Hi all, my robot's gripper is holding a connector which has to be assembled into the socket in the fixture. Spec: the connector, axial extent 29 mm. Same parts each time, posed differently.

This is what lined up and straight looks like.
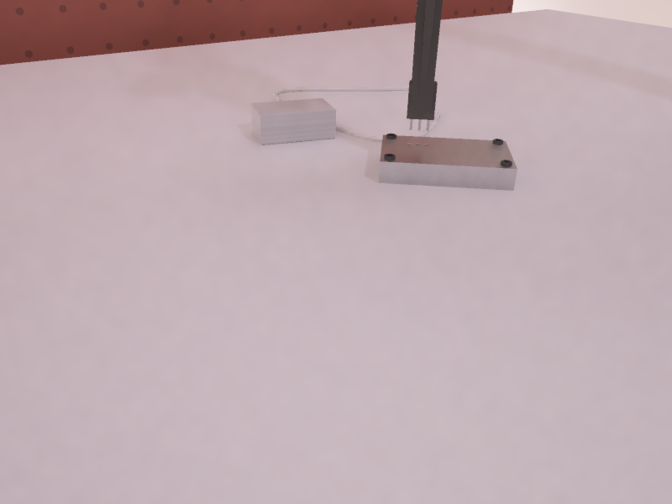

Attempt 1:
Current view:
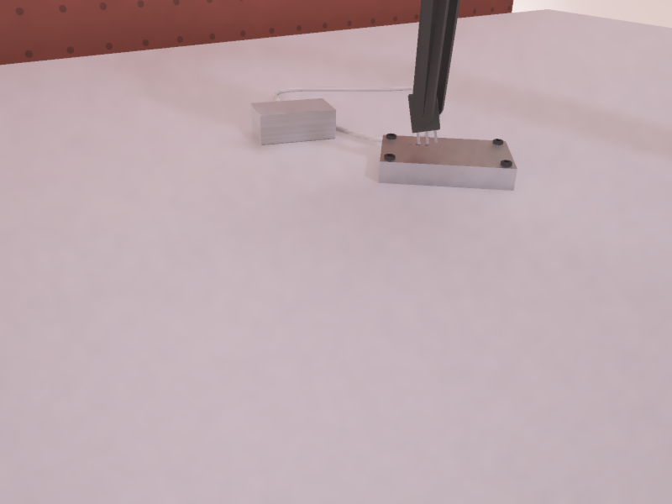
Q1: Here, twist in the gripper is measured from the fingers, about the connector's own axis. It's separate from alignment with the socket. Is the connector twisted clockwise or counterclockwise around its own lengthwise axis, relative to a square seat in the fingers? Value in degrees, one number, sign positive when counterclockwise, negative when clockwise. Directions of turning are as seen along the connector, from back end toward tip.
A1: 24
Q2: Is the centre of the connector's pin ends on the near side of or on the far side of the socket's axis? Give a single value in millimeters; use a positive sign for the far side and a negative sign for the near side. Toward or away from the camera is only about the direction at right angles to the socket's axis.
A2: -13.0
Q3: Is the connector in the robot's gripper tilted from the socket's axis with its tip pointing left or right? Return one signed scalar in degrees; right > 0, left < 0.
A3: 11
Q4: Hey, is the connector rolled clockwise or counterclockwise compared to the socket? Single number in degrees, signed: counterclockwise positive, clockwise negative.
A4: -4

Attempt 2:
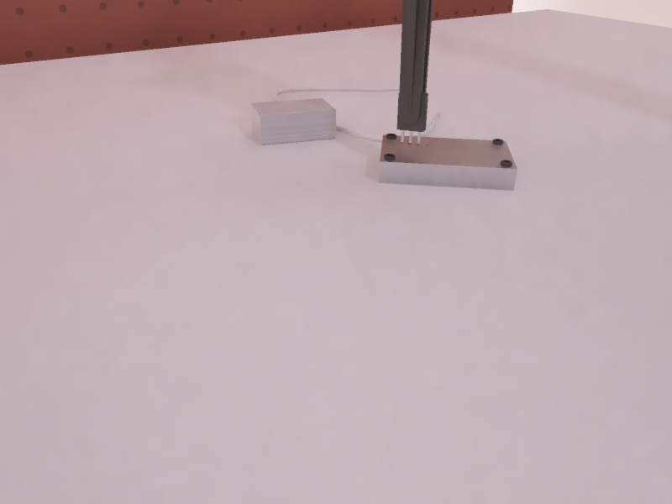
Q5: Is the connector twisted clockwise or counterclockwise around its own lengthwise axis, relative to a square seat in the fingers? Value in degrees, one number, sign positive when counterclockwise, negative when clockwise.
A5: 0
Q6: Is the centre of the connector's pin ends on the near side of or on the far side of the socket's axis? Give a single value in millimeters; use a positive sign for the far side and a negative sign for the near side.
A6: -8.2
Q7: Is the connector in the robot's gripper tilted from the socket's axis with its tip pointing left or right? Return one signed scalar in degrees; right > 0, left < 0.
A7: 1
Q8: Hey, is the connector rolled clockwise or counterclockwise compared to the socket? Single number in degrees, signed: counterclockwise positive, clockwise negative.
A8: -16

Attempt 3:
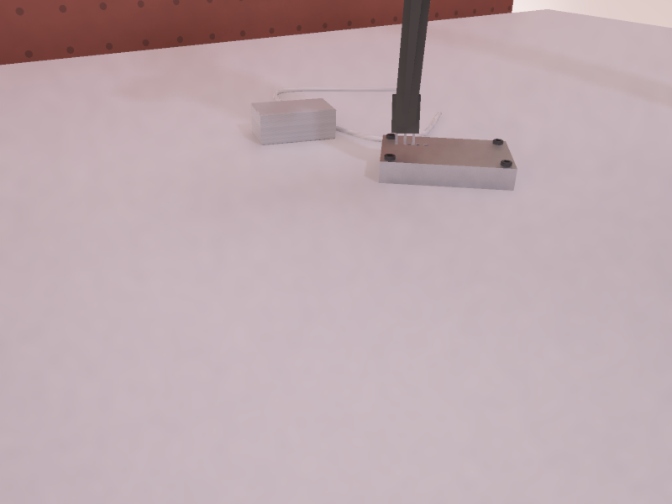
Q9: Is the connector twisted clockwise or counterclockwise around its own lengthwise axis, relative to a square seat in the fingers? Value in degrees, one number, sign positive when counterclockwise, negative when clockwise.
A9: 3
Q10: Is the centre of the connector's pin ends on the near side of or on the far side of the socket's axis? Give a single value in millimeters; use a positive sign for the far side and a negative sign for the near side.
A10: -12.5
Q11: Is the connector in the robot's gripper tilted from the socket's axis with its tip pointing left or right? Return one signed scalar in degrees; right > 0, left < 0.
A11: 2
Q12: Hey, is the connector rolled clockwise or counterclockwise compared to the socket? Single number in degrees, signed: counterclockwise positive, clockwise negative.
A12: 0
